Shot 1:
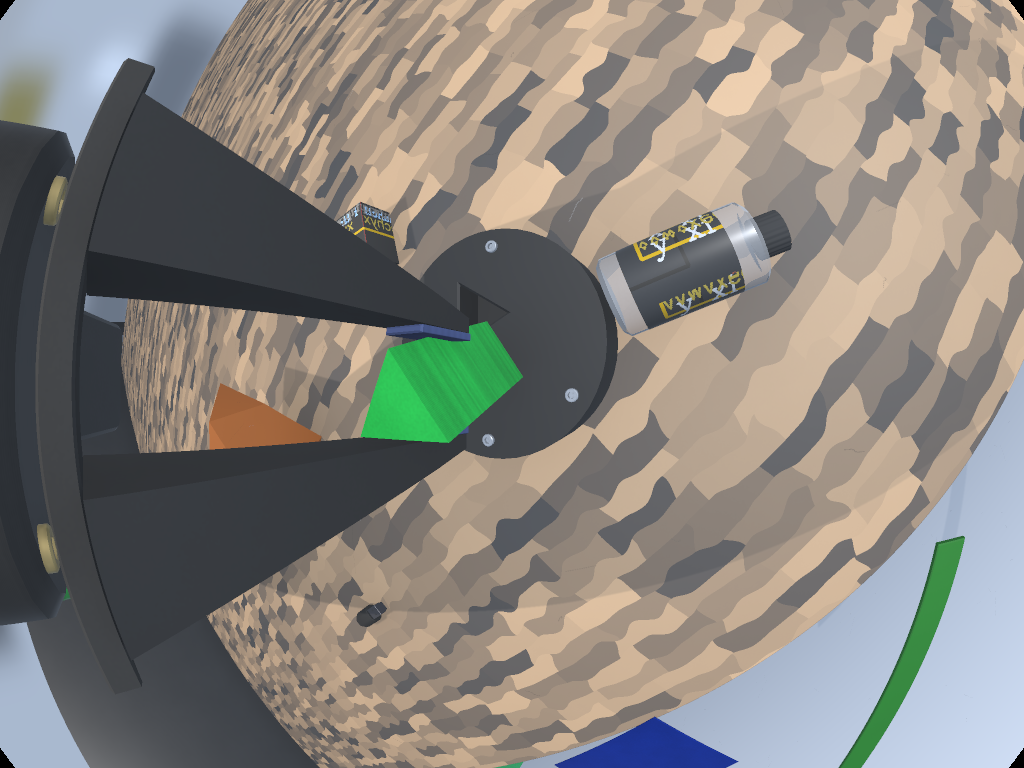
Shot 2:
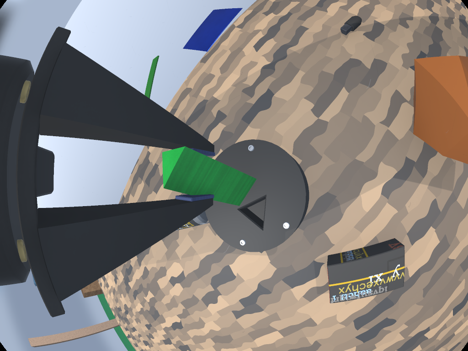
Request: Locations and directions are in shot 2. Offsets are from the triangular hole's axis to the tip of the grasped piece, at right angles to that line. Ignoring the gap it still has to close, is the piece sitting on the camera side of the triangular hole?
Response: No
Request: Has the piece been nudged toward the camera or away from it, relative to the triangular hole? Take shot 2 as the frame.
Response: Away from it
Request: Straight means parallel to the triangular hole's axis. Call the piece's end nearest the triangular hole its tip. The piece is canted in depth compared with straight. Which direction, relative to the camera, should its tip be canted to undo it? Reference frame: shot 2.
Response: Away from the camera
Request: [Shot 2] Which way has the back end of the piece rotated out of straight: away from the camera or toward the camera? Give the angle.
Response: Away from the camera, 8.1°
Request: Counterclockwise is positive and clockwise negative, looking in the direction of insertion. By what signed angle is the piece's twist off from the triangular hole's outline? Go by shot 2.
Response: -28.8°
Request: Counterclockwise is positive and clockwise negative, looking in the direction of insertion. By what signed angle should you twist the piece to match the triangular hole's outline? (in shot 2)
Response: +28.8°
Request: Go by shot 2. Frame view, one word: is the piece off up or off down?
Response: up
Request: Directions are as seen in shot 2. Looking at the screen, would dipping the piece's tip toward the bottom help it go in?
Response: No
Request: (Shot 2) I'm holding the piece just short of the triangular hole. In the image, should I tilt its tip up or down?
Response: Up
